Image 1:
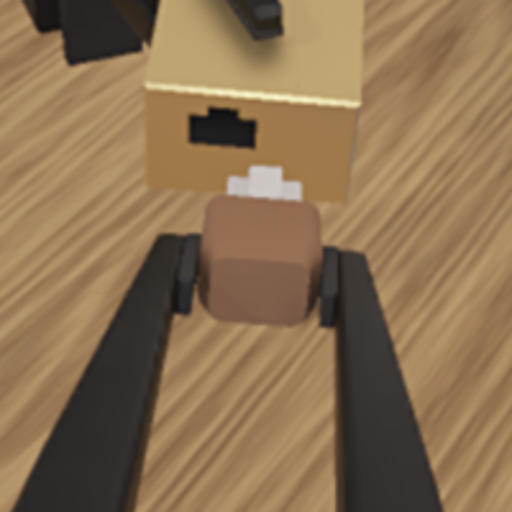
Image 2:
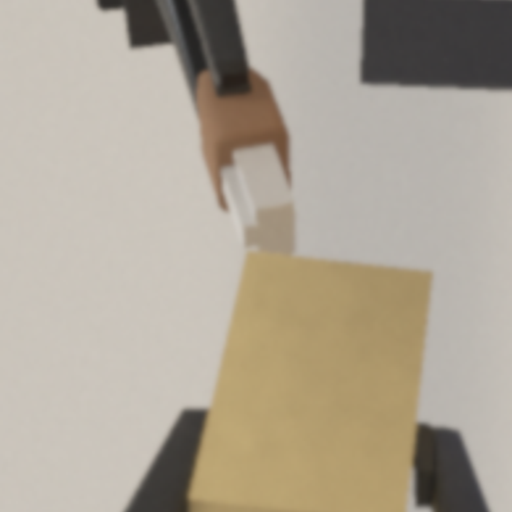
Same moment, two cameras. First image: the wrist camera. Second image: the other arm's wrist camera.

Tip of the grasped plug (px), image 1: x=263, y=197
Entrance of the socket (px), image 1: x=222, y=131
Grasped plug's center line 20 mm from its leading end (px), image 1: x=260, y=248
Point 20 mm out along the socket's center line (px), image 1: x=211, y=209
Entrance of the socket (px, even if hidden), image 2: x=314, y=323
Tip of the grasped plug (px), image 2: x=275, y=232
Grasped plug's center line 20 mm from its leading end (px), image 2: x=247, y=153
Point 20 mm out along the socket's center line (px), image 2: x=331, y=226
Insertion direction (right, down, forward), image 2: [-0.09, 0.76, -0.64]
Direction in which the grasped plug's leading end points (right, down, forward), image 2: [0.30, 0.73, -0.62]
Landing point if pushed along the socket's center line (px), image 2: x=249, y=353
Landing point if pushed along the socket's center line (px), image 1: x=273, y=95
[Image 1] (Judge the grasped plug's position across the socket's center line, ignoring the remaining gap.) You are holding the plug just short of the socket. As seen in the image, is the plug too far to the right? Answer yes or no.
Yes
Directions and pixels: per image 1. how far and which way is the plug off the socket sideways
8.2 mm right
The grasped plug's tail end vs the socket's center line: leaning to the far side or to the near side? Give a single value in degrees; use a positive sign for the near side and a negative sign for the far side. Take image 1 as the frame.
23
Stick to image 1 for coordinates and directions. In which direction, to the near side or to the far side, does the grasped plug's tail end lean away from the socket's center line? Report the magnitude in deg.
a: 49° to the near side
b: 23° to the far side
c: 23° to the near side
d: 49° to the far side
c
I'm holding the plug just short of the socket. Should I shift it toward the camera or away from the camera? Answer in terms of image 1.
I should shift it away from the camera.
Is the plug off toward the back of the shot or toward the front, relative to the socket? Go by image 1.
Toward the front
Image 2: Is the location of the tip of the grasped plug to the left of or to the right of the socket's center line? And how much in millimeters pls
8.5 mm left
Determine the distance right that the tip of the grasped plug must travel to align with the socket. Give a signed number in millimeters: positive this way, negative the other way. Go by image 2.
8.5
